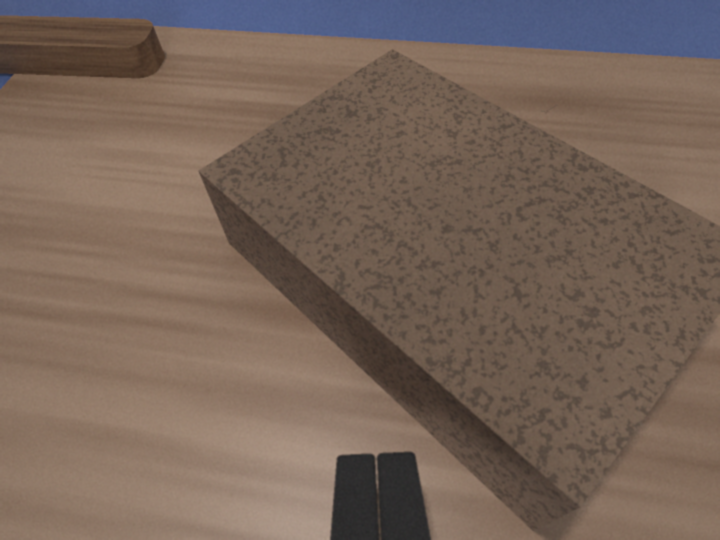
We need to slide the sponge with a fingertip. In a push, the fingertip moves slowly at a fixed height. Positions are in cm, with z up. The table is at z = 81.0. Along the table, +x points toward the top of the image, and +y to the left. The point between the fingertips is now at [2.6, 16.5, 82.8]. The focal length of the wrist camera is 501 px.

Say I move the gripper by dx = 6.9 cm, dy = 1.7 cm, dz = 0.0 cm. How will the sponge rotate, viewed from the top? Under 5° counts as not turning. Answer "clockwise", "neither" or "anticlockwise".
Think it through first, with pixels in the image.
The push goes from [376, 475] to [303, 183].
In the image, it goes mostly up.
The center of mass is at [449, 246]. Projected to the push's height, it's at [451, 236].
The push's line passes left of the center of mass.
Pushing up, left of the center of mass, turns it clockwise.
Answer: clockwise
